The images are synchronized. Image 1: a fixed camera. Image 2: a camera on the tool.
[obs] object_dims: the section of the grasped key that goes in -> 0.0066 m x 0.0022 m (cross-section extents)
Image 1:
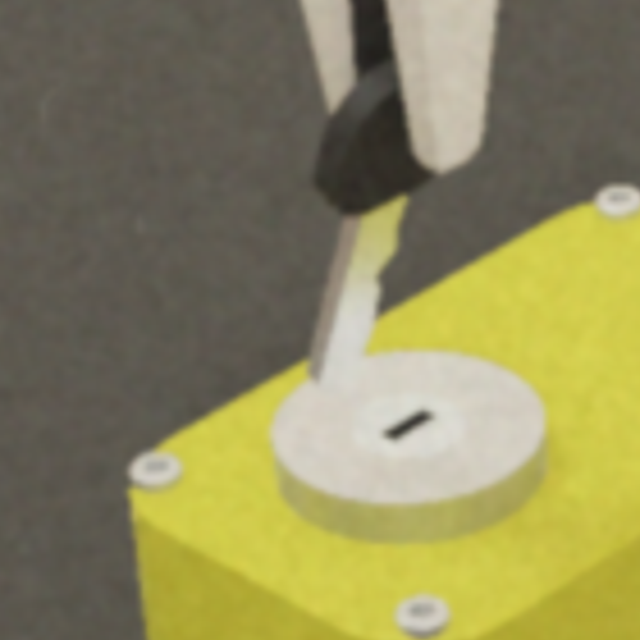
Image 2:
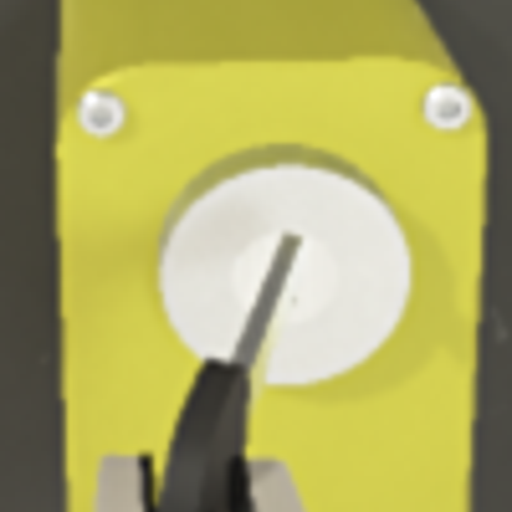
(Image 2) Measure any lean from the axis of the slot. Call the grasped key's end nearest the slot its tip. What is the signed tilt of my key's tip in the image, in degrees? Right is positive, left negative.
19.7°
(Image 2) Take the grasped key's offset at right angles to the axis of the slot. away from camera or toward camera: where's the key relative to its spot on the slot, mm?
toward camera, 11.0 mm
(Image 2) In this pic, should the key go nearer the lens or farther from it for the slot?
Farther
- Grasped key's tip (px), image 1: (330, 386)
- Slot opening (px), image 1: (408, 425)
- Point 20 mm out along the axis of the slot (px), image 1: (397, 268)
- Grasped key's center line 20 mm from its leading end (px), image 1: (364, 257)
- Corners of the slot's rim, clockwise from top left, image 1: (377, 434), (422, 407), (439, 416), (394, 443)
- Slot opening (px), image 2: (285, 278)
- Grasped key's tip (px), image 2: (297, 246)
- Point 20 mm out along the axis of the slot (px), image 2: (312, 388)
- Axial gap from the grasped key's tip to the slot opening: 10.8 mm
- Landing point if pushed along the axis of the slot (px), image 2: (283, 195)
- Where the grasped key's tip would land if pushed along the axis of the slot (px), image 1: (337, 470)
